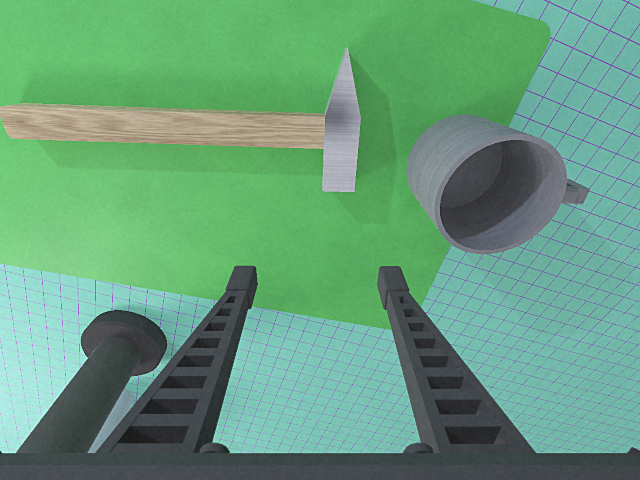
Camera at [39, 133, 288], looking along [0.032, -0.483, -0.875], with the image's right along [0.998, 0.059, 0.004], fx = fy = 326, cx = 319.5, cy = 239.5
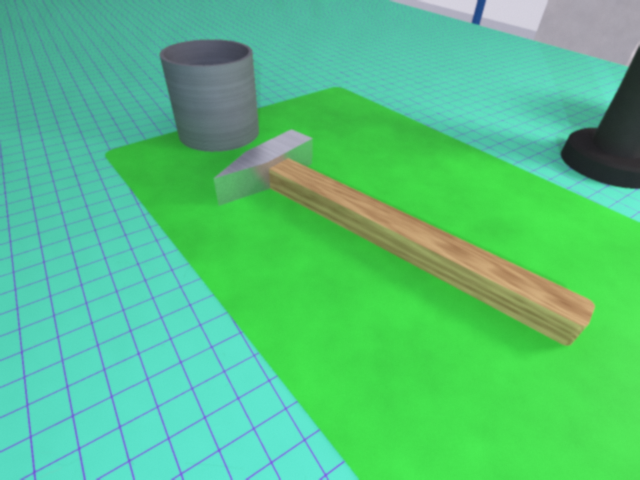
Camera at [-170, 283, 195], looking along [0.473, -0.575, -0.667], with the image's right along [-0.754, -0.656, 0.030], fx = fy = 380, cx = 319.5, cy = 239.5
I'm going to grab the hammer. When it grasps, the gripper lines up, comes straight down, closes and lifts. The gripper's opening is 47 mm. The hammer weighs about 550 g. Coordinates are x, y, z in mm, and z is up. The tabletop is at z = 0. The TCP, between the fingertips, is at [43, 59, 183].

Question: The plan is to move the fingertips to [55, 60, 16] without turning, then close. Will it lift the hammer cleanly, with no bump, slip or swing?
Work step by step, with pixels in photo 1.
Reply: Open fingertips: [304, 158] and [361, 159]
Their height above the table: 16 mm
Way in: clear.
The fingers overlap it by 11 mm from their tips.
Width at the pads: 27 mm
Once gripped, the pads press on it head-on.
Weight: about 550 g
Center of mass: [317, 135], 26 mm horizontally from the middle of where it's gripped
The pads can hold that.
Answer: Yes

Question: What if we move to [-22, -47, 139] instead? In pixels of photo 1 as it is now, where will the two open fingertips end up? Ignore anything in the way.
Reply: [174, 364] and [246, 364]

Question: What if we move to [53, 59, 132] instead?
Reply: [293, 220] and [382, 220]
